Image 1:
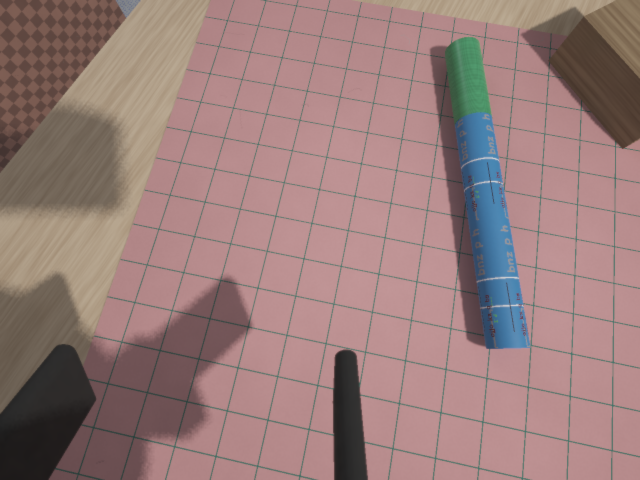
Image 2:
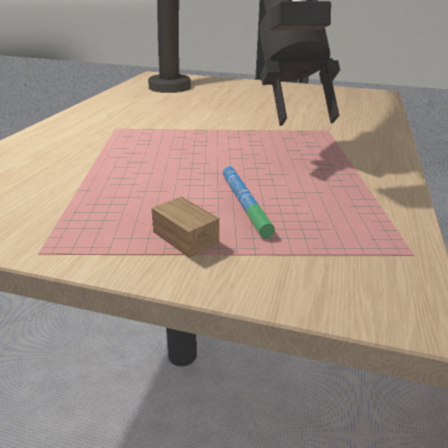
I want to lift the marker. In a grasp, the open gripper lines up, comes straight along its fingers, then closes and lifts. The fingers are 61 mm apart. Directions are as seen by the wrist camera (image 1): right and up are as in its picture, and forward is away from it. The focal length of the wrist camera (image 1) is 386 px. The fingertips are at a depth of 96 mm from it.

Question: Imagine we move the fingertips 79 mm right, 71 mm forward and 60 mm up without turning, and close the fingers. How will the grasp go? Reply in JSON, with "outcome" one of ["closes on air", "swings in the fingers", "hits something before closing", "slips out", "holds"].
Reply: {"outcome": "holds"}

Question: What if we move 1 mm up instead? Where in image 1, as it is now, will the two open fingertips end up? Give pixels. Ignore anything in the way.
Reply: [88, 369] and [333, 374]

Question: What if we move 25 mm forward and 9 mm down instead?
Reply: [136, 375] and [330, 379]
